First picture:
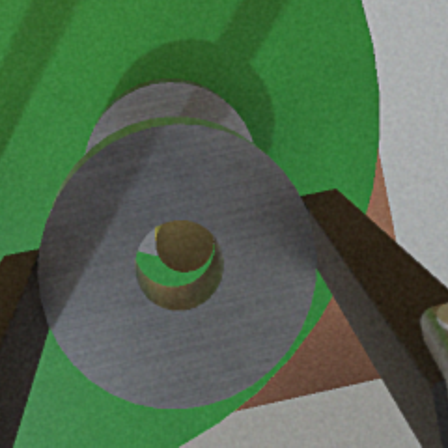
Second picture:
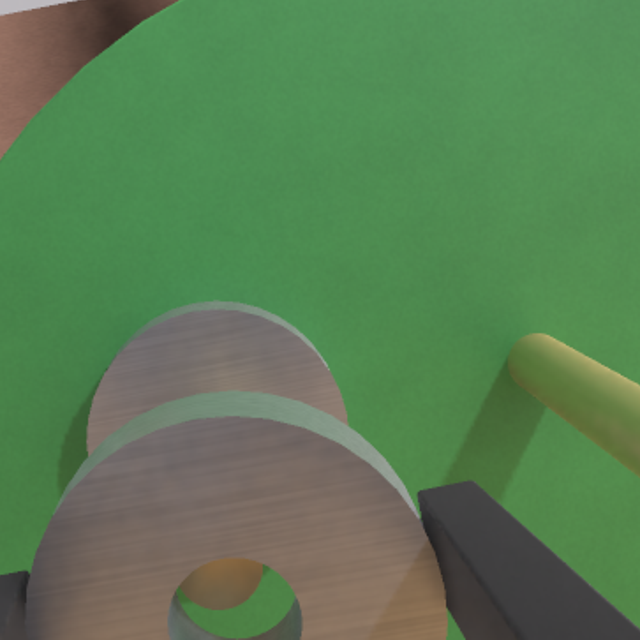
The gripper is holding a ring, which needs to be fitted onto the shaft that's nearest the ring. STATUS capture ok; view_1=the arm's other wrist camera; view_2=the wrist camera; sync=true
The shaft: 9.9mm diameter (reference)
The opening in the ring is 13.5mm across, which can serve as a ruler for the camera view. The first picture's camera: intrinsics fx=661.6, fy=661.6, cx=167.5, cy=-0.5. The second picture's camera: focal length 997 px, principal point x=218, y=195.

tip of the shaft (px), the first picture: x=185, y=242
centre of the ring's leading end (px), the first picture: x=174, y=245
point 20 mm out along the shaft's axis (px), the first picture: x=195, y=295
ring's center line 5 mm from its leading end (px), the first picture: x=177, y=255
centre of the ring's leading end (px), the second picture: x=236, y=579
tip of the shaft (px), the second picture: x=218, y=566
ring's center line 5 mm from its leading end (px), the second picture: x=235, y=601
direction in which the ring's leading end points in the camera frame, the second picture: [0.03, -0.08, 1.00]
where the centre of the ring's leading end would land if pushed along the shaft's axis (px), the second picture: x=235, y=570
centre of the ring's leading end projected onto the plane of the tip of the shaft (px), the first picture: x=173, y=240

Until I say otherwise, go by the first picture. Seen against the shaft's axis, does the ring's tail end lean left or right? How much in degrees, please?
2° right
